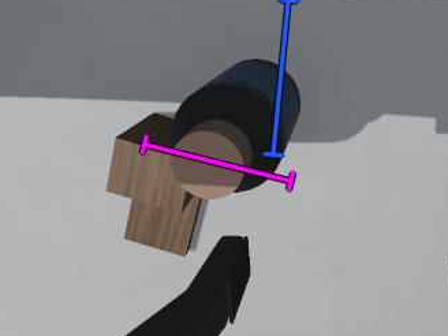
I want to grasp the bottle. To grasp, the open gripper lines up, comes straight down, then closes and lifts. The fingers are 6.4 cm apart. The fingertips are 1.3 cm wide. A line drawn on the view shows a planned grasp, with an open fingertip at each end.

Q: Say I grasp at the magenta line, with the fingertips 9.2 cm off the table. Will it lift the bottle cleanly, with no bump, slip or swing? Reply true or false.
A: true
